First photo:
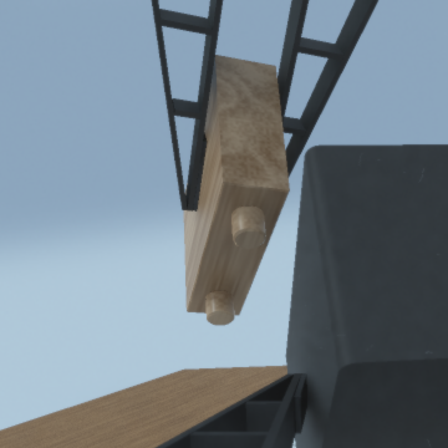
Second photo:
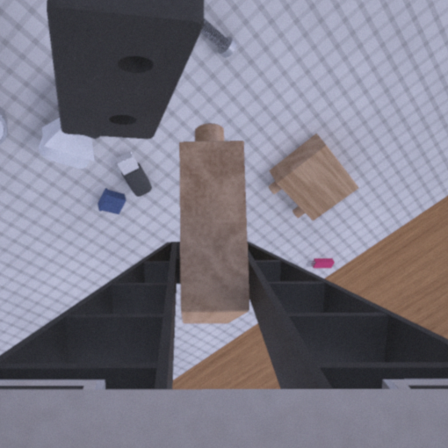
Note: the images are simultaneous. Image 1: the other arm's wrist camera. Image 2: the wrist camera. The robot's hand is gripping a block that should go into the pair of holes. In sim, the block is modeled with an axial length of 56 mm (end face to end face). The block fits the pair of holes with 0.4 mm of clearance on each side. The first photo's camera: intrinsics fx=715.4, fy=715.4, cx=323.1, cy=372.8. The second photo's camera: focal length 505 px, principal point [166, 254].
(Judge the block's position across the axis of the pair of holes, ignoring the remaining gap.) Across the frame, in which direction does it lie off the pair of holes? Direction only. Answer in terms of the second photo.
right

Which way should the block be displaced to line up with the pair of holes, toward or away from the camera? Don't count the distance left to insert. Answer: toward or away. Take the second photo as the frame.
toward

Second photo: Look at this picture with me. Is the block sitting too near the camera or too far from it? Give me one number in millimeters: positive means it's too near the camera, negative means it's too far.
-20.9 mm

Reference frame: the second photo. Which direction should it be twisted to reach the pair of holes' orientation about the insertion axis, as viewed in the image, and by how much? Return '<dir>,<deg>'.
clockwise,12

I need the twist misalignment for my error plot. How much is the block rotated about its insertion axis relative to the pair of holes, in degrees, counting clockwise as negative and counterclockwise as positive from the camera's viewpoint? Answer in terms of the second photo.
12°

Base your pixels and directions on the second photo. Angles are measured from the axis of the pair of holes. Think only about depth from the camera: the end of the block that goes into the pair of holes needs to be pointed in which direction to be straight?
Toward the camera
